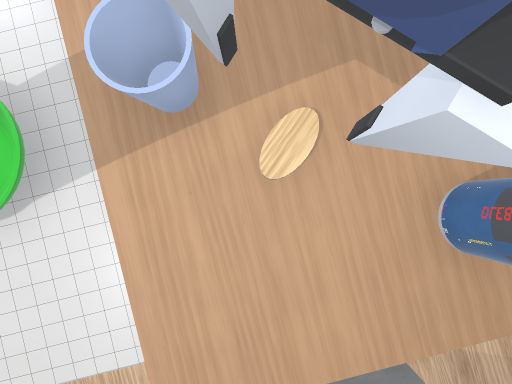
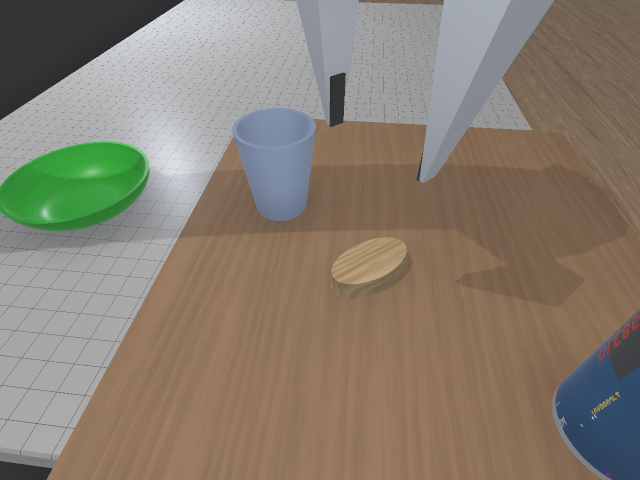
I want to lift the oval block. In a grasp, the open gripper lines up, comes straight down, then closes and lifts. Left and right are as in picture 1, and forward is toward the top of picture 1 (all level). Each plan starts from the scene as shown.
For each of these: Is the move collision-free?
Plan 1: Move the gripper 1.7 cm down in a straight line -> Yes
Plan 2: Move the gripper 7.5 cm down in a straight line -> Yes
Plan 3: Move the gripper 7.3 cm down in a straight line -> Yes
